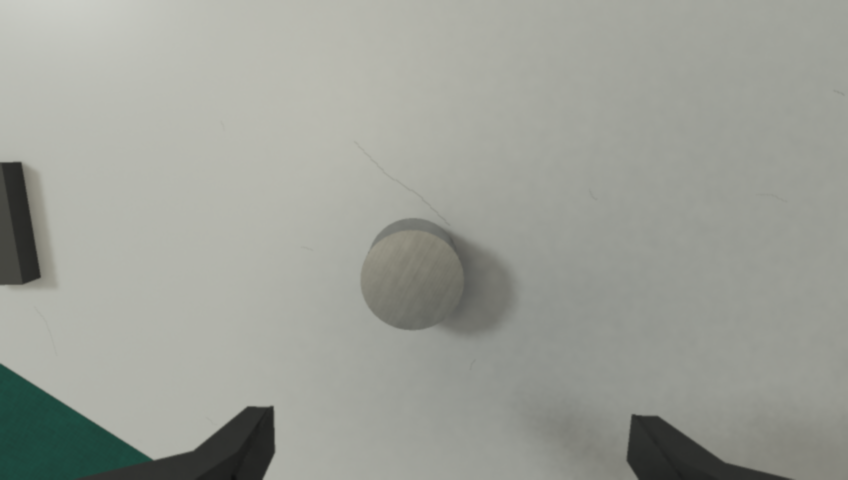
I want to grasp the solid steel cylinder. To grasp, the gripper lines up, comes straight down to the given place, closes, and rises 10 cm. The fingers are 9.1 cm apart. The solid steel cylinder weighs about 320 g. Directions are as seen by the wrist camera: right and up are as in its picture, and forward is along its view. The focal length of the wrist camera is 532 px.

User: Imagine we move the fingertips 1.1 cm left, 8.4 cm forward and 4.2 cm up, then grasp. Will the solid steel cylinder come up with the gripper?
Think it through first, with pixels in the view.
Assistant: Open fingertips: [305, 254] and [525, 260]
Their height above the table: 1.9 cm
Way in: clear.
The fingers overlap it by 1.2 cm from their tips.
Width at the pads: 4.0 cm
Once gripped, the pads press on it head-on.
Weight: about 320 g
Center of mass: [412, 271], 0.7 cm horizontally from the middle of where it's gripped
The pads can hold that.
Answer: Yes
